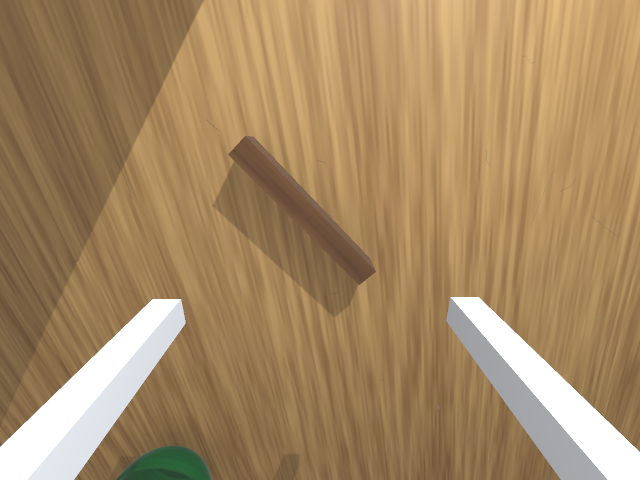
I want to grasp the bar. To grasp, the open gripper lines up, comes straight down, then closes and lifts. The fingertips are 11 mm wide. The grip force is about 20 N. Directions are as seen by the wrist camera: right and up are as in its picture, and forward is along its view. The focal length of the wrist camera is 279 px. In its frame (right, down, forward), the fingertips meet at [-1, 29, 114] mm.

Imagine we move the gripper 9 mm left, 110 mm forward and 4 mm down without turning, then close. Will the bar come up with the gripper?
No

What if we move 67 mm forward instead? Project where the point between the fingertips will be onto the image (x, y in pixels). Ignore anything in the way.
[317, 283]

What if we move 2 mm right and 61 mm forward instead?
[321, 285]
